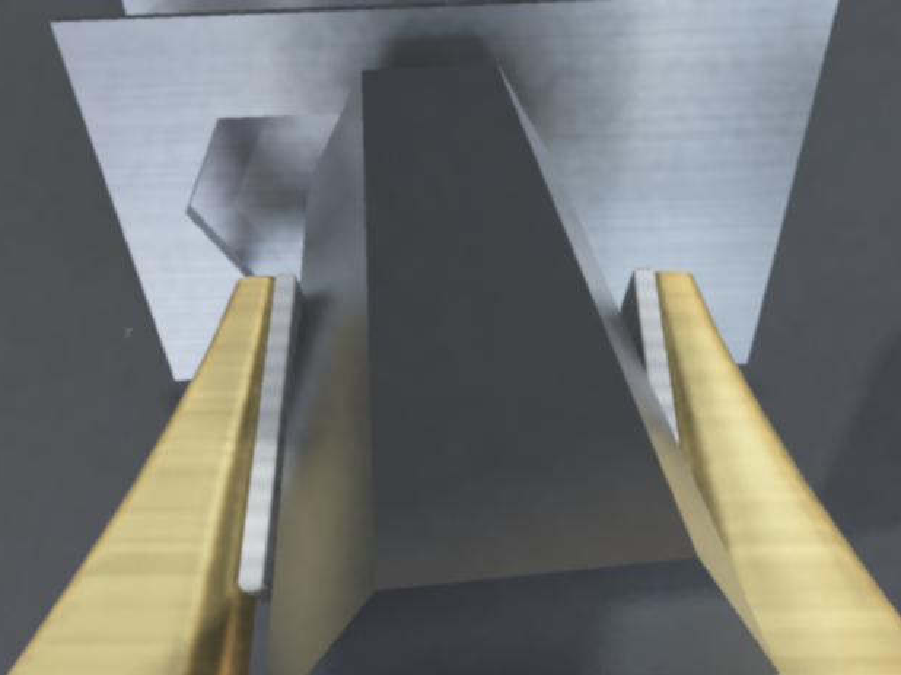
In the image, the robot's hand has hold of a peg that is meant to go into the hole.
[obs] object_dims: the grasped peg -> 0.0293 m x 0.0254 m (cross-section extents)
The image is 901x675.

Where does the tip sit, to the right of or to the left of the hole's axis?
Right
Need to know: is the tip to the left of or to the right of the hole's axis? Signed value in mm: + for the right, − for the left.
15.9
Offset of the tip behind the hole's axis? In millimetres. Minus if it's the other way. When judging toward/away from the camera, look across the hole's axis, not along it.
-15.1
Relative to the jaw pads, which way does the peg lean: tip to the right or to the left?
Left
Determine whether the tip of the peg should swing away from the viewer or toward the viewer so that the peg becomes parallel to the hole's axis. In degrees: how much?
Away, 1°
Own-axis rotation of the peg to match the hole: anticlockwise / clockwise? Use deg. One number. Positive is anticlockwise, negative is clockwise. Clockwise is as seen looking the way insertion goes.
1
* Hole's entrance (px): (294, 209)
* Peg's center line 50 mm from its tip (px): (494, 519)
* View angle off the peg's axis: 28°
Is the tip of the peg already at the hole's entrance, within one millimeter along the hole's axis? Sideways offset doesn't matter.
No
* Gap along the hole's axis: 10.4 mm
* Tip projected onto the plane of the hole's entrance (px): (436, 139)
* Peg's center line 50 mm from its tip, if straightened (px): (413, 500)
